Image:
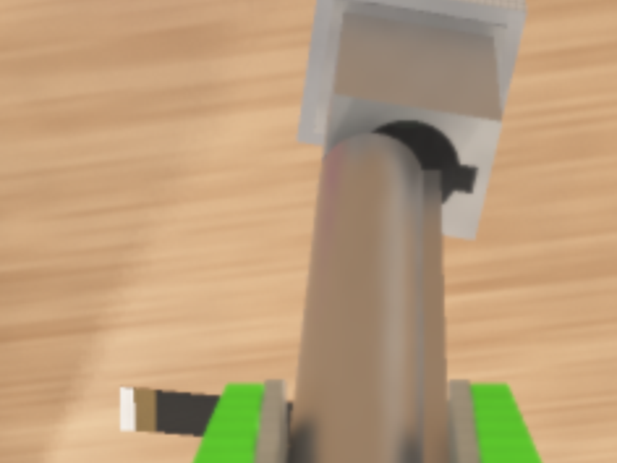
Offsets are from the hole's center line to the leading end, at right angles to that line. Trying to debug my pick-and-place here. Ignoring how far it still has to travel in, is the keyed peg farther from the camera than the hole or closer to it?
Farther
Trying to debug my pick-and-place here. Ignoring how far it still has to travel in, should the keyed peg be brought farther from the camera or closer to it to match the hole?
Closer
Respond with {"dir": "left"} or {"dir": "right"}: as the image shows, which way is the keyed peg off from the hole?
{"dir": "left"}
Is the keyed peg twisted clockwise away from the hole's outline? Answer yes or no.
No
